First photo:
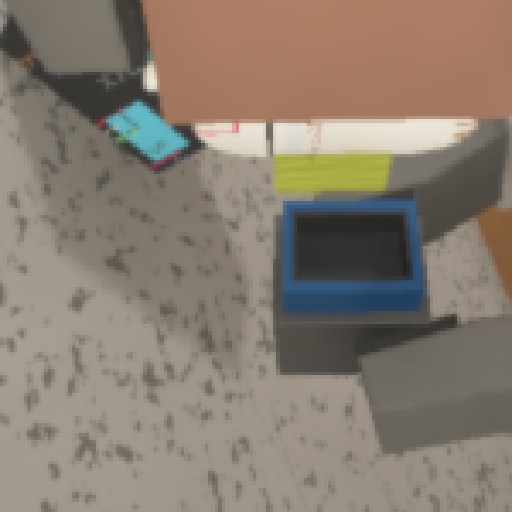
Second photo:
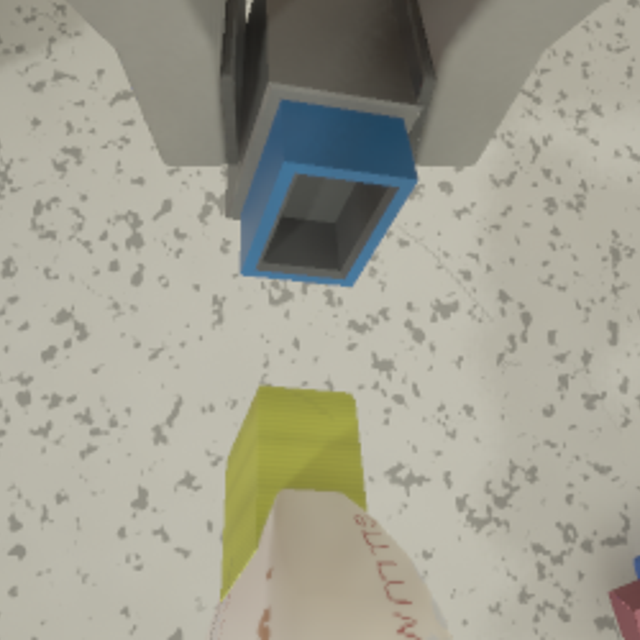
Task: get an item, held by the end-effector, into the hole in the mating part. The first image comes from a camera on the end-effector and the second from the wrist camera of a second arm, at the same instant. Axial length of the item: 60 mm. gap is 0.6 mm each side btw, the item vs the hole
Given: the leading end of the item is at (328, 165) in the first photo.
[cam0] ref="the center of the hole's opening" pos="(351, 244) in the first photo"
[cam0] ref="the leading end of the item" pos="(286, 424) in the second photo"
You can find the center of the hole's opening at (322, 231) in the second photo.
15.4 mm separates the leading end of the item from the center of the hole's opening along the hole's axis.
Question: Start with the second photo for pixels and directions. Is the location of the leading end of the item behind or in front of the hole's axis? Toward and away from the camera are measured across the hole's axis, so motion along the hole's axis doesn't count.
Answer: behind
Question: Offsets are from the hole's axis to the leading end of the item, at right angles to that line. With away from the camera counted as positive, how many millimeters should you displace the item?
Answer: -2.0 mm
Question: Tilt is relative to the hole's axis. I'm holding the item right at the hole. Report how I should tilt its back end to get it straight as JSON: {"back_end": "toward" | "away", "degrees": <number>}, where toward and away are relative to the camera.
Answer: {"back_end": "away", "degrees": 2}
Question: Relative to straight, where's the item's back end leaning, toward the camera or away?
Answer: It's leaning toward the camera.
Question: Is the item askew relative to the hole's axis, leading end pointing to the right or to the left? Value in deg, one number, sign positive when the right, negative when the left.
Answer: 1
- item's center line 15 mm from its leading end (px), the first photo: (333, 97)
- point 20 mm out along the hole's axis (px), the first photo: (356, 173)
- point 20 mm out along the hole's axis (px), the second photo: (346, 485)
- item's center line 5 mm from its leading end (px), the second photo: (287, 502)
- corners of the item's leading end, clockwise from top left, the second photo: (259, 384), (351, 392), (308, 458), (229, 452)
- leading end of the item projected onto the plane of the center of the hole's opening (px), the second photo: (279, 246)
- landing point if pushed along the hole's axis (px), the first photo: (326, 220)
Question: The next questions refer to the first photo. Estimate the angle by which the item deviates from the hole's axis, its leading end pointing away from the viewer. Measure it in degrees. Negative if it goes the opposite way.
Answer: -1
